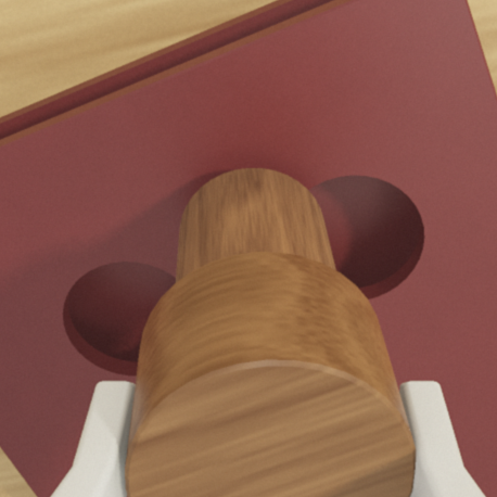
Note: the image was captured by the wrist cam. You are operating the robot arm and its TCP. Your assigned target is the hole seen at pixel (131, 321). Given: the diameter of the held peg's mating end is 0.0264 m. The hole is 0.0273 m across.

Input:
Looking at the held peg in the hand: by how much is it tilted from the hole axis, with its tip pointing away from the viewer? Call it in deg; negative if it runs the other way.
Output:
1
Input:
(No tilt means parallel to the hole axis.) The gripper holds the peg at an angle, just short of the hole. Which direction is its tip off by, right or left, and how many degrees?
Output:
Left, 3 degrees
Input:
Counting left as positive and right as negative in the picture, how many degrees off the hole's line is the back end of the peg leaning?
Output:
-3°
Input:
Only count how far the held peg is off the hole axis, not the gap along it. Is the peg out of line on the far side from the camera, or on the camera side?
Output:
On the camera side, 26 mm.
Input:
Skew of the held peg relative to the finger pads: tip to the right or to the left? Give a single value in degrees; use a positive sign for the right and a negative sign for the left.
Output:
-3
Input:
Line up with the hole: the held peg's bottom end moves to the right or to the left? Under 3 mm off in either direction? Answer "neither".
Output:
Left
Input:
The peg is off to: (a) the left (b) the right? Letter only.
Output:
b
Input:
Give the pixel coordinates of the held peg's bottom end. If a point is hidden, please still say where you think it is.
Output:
(252, 230)
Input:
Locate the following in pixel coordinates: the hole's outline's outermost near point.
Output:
(138, 262)
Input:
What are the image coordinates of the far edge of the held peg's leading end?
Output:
(242, 283)
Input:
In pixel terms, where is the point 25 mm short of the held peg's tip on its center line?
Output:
(258, 304)
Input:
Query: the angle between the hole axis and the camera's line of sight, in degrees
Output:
35
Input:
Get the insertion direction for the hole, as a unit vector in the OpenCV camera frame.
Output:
[0.00, -0.48, 0.88]
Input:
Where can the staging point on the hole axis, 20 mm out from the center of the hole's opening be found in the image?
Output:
(116, 384)
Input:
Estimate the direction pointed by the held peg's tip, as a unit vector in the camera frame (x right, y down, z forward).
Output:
[-0.05, -0.48, 0.88]
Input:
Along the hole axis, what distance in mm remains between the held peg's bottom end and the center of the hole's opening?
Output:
4 mm
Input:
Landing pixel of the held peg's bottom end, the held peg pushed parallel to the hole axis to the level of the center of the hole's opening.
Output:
(252, 221)
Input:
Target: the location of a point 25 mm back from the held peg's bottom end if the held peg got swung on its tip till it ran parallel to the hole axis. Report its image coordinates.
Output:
(249, 305)
